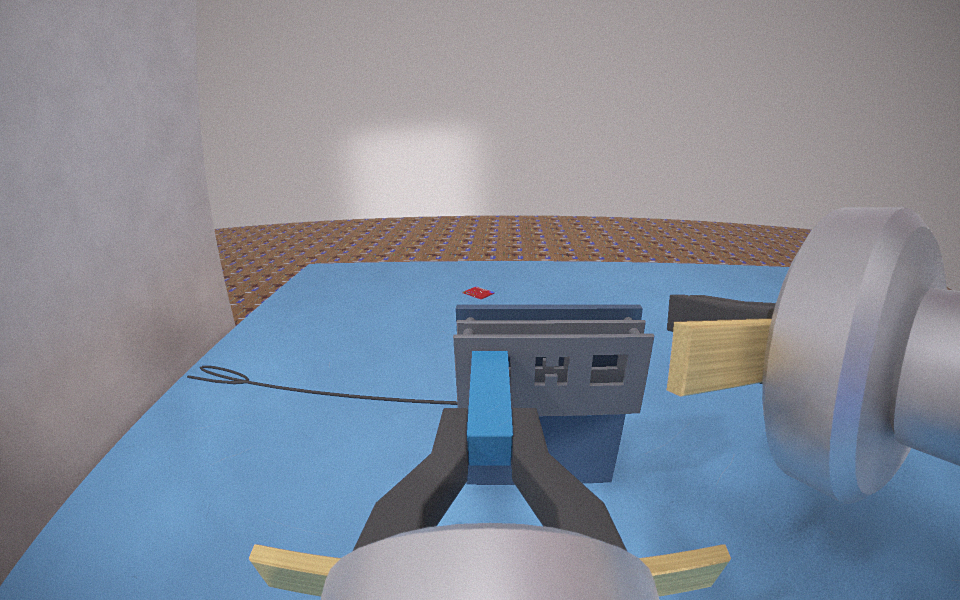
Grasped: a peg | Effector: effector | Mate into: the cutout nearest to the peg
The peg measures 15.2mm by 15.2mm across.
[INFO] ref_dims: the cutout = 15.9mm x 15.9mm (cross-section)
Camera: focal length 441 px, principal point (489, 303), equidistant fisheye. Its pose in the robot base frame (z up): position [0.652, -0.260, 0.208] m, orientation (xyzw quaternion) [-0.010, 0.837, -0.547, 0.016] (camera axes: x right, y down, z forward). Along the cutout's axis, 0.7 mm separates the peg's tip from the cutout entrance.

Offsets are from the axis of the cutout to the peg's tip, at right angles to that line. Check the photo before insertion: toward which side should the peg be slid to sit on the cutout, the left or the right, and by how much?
The right, 1.6 mm
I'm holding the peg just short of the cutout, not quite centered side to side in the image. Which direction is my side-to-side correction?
Rightward.
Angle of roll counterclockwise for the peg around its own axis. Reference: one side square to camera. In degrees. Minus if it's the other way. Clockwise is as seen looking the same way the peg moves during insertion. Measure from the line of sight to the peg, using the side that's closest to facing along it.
0.0
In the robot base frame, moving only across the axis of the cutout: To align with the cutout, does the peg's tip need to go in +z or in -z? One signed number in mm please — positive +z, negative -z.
-3.9
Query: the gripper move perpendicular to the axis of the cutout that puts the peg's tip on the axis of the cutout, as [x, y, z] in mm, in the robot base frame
[-1.4, 0.0, -3.9]
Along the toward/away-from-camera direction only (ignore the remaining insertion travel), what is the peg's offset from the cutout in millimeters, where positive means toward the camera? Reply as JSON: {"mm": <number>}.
{"mm": 3.8}
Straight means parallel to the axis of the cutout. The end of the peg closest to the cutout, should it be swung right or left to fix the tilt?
It should be swung right.
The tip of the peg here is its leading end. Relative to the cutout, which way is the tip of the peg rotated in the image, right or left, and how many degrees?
Left, 2.1 degrees
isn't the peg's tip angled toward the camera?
yes
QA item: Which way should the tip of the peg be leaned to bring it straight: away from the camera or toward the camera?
The tip should be leaned 2.3° away from the camera.
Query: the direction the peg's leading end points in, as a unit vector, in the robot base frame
[0.03, -1.00, 0.04]
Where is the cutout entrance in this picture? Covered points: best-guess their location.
(493, 371)
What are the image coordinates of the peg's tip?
(489, 364)
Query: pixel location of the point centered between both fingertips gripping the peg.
(489, 423)
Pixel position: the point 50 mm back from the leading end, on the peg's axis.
(489, 444)
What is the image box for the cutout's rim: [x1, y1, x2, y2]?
[474, 356, 511, 386]
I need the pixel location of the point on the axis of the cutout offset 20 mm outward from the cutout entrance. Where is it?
(491, 397)
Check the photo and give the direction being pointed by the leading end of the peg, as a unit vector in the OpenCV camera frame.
[0.00, -0.44, 0.90]
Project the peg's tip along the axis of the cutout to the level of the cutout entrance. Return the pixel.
(489, 364)
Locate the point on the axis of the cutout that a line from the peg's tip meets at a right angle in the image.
(493, 372)
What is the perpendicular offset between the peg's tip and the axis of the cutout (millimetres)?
4.1 mm
